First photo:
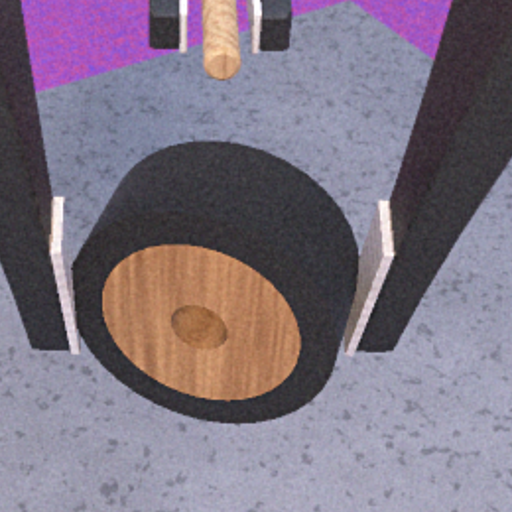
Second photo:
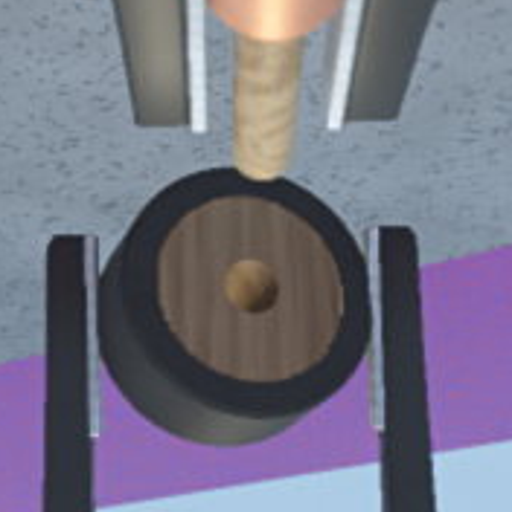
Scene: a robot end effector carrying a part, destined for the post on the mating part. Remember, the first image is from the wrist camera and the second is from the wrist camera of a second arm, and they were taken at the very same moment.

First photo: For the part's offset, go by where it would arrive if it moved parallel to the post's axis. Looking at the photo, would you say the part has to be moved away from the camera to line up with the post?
No

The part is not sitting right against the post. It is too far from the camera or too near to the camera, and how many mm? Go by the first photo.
Too far from the camera, by 2 mm.

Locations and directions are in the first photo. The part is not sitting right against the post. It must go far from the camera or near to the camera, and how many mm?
Near to the camera, by 2 mm.

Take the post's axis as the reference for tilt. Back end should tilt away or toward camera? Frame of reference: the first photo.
away

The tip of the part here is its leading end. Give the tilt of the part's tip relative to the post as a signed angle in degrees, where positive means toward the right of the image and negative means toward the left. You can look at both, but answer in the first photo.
+17.5°

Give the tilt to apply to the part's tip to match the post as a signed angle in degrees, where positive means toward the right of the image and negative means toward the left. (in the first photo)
-17.5°
